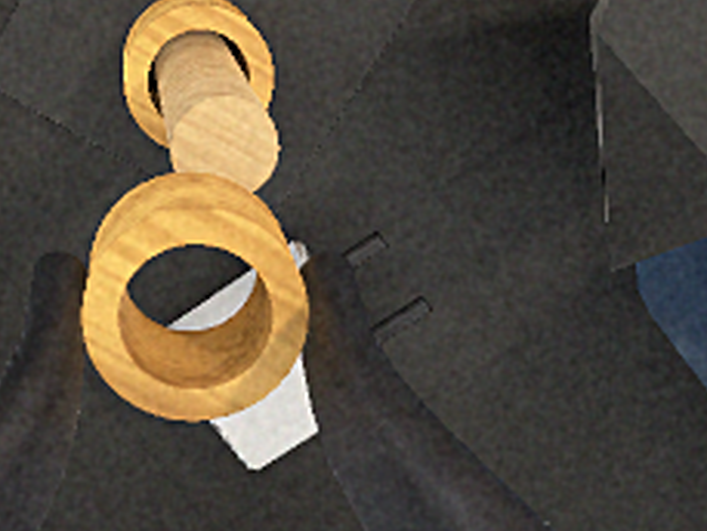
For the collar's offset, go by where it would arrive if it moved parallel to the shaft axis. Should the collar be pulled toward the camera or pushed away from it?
pulled
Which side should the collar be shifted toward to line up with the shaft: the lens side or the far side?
the lens side
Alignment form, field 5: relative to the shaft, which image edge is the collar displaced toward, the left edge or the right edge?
Left edge
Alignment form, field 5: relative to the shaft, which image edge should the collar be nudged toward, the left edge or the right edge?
Right edge
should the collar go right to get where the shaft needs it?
yes
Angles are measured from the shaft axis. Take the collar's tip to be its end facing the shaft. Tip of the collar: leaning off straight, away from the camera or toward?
Away
